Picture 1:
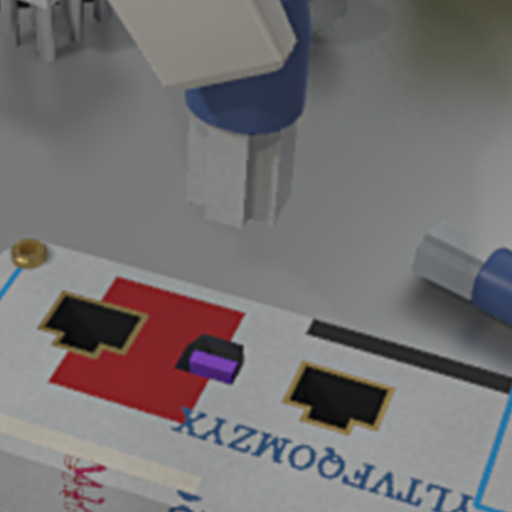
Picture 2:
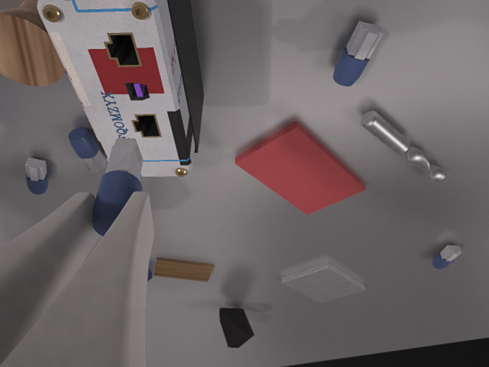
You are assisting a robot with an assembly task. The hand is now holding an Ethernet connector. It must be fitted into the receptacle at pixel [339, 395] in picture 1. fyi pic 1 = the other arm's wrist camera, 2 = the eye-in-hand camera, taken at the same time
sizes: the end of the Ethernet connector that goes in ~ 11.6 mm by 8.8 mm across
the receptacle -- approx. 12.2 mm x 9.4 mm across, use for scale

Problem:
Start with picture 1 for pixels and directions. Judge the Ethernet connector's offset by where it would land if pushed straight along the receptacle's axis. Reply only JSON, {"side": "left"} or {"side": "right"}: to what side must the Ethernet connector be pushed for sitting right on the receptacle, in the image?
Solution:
{"side": "right"}
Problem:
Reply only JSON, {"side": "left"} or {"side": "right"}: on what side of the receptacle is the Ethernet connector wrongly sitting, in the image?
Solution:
{"side": "left"}
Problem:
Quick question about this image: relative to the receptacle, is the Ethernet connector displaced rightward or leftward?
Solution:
It's displaced leftward.
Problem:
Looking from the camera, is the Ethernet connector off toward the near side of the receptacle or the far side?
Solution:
Far side
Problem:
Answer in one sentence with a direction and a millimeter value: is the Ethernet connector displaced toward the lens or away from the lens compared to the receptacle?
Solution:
It is displaced 6.0 mm away from the lens.
